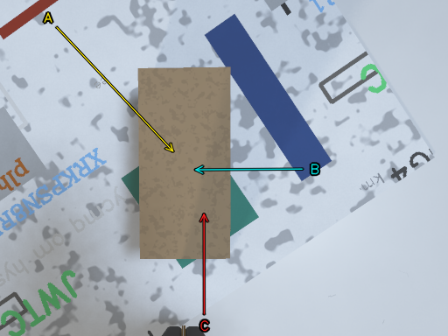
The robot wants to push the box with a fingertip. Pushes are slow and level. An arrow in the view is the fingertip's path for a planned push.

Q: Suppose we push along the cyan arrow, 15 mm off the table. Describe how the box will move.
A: It slides along with almost no turn.
